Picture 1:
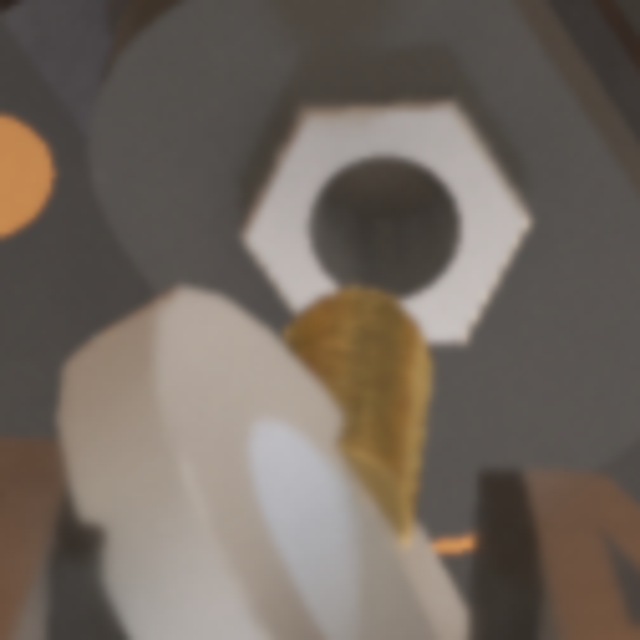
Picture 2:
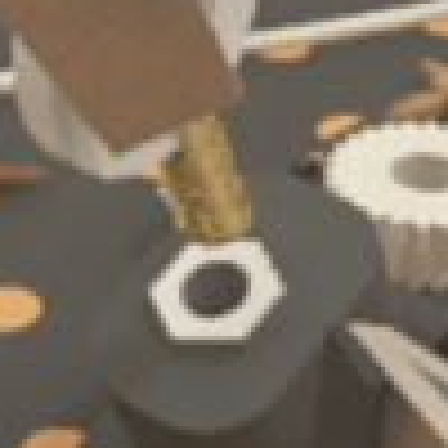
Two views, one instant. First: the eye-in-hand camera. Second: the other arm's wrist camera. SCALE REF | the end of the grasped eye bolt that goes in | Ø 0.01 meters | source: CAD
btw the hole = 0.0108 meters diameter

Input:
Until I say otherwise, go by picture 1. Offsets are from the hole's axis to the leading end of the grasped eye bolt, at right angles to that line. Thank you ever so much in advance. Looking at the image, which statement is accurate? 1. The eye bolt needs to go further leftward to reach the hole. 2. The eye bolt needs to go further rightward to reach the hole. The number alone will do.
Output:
2
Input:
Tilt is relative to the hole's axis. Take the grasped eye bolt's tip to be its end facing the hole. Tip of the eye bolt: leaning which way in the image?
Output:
Right
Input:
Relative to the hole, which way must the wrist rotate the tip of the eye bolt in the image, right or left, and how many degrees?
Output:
Left, 3 degrees
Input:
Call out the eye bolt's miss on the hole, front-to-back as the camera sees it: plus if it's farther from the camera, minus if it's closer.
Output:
+3.6 mm
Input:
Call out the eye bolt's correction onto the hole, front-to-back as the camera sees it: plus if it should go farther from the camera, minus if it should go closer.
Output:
-3.6 mm
